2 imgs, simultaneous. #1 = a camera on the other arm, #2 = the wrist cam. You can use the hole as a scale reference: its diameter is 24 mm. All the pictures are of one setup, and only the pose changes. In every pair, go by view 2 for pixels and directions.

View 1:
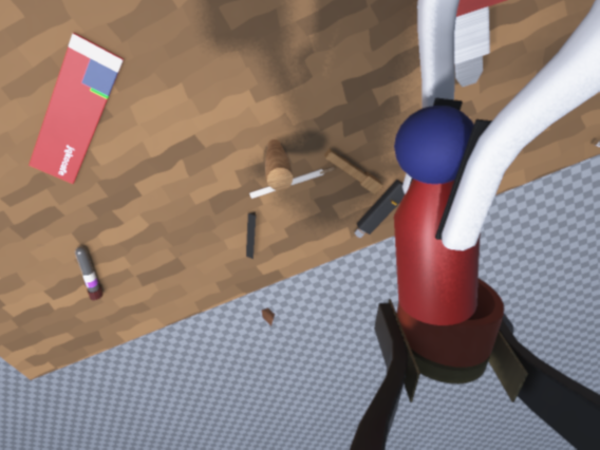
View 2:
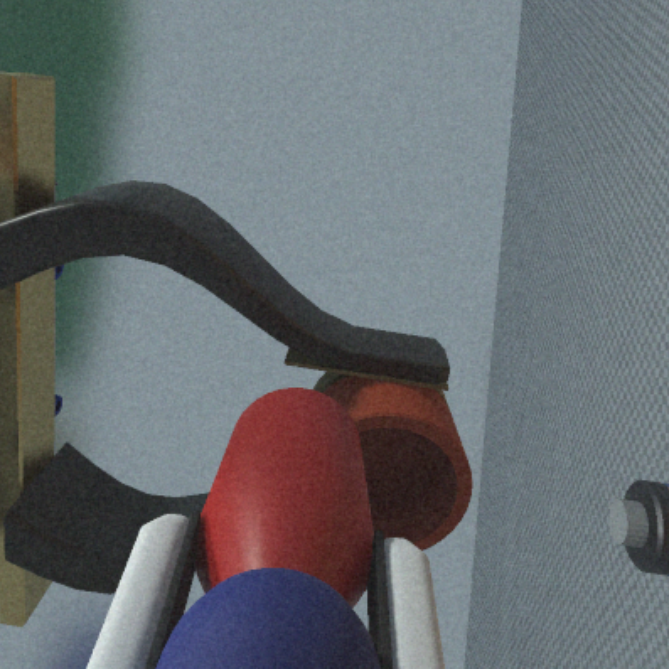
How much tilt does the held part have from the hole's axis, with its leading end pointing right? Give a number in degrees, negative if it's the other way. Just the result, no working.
-1.2
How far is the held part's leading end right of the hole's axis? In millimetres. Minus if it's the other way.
-14

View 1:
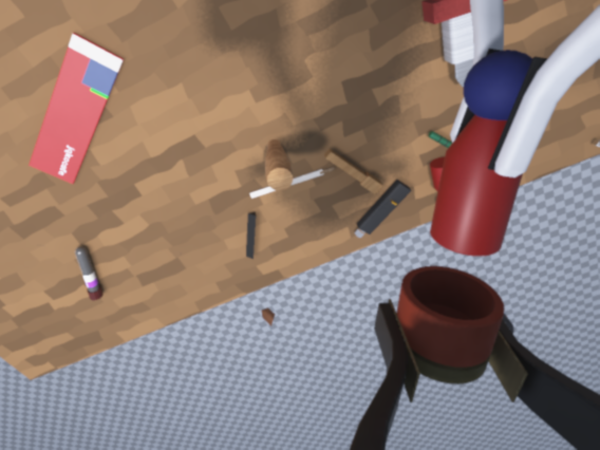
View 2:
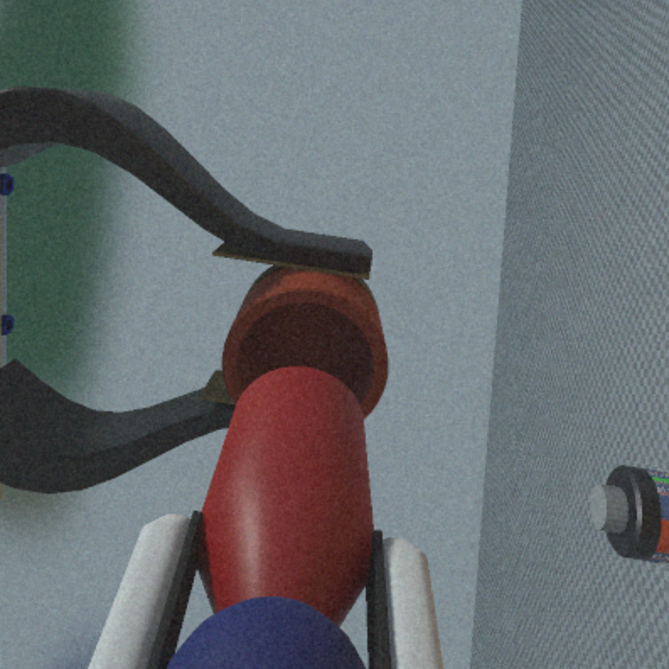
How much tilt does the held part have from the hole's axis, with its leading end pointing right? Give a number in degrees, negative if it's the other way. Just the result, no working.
0.0
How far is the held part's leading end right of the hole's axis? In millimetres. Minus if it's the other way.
0

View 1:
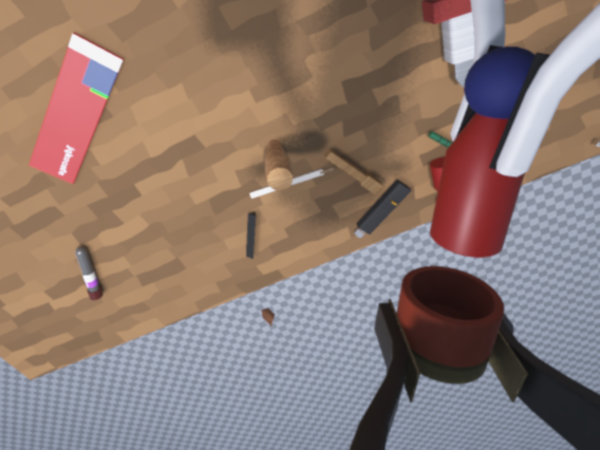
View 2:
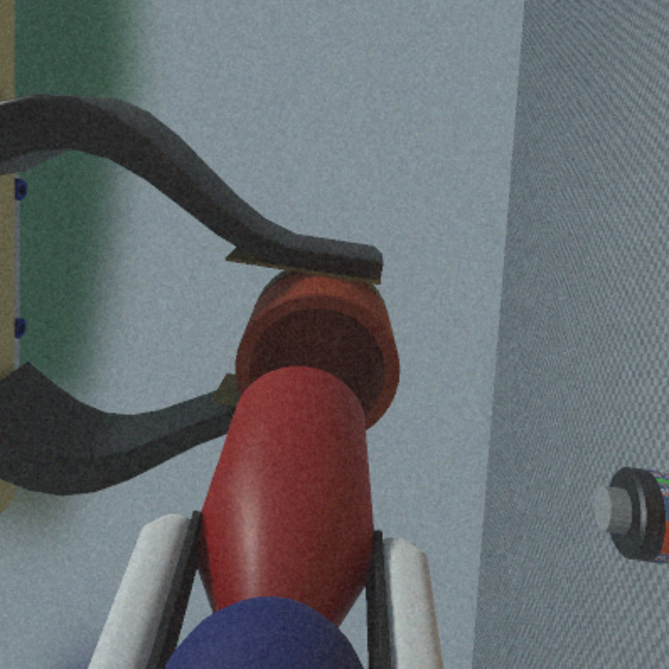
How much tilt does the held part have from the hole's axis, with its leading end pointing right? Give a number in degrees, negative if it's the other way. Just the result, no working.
+0.2
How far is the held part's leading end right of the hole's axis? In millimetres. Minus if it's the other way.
-2
